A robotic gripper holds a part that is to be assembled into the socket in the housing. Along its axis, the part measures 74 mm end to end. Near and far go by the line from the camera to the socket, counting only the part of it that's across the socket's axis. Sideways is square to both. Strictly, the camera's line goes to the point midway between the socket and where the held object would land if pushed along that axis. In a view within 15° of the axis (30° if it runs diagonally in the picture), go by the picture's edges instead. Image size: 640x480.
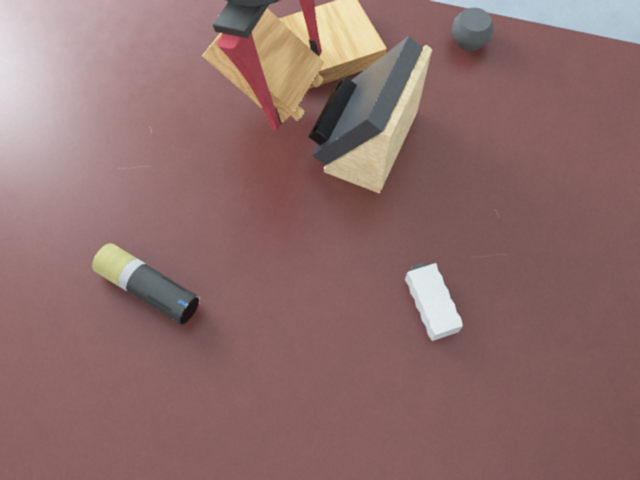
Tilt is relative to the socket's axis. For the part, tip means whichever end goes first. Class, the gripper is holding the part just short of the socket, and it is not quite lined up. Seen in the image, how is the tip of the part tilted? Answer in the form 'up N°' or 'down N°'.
down 4.8°
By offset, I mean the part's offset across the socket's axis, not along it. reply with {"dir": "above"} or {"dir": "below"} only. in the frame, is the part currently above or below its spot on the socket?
{"dir": "below"}
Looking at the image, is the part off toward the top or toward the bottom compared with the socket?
It's off toward the bottom of the image.
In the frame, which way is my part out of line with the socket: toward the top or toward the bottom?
bottom
